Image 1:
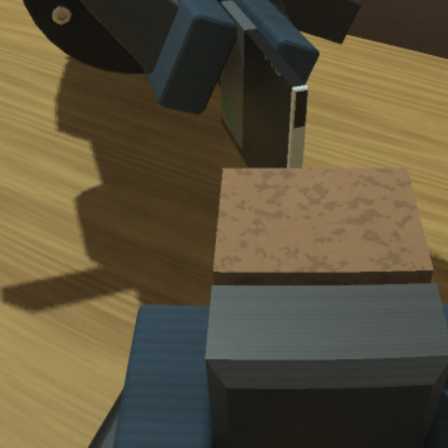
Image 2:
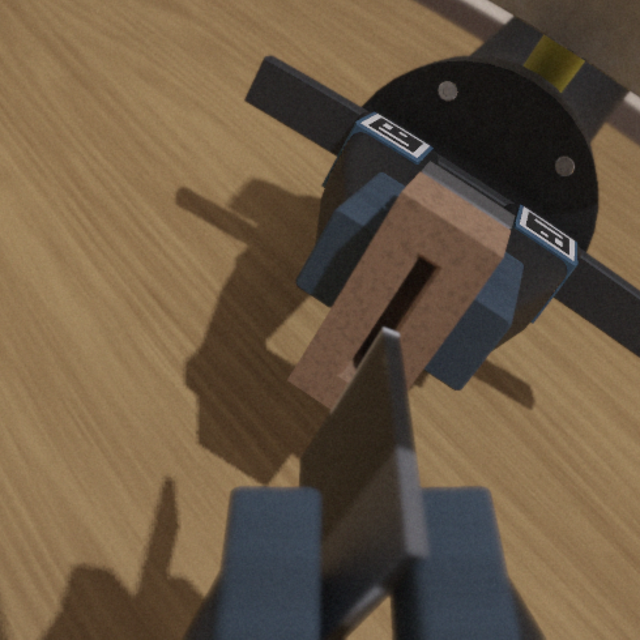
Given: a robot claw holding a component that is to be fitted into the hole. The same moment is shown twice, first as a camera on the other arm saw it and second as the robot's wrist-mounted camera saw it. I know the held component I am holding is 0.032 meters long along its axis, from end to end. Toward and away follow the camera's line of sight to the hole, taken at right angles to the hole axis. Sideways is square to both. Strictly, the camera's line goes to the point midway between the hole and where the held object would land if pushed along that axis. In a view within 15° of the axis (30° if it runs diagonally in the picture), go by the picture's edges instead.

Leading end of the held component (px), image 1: (296, 163)
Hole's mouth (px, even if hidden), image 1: (307, 307)
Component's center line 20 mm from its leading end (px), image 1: (248, 95)
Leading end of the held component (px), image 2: (346, 400)
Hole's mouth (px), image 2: (386, 324)
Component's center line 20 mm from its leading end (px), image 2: (350, 524)
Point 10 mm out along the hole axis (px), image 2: (369, 352)
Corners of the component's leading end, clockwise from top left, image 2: (382, 326), (398, 332), (314, 462), (300, 457)
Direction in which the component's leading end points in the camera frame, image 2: [0.04, -0.54, 0.84]
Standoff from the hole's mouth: 25 mm
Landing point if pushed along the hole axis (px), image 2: (395, 319)
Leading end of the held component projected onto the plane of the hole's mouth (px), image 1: (303, 298)

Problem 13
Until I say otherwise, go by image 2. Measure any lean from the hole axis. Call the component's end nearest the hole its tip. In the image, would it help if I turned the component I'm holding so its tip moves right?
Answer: Yes

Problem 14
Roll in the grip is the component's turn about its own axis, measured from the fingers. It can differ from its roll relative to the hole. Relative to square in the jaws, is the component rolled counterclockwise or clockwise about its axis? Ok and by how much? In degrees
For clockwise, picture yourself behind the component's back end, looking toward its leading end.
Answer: 24 deg clockwise

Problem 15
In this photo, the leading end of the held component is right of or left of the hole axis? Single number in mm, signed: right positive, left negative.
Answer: 1

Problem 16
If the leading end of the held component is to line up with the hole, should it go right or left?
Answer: Left

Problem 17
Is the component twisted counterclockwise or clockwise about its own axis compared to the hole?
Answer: Counterclockwise

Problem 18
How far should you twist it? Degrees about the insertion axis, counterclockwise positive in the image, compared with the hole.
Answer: -2

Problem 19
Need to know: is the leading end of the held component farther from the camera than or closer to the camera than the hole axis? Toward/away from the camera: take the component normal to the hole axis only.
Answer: Closer

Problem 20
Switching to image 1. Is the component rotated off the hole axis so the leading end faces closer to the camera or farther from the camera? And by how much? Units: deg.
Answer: 2 deg farther

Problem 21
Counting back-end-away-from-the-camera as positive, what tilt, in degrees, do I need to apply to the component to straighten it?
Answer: 2 degrees
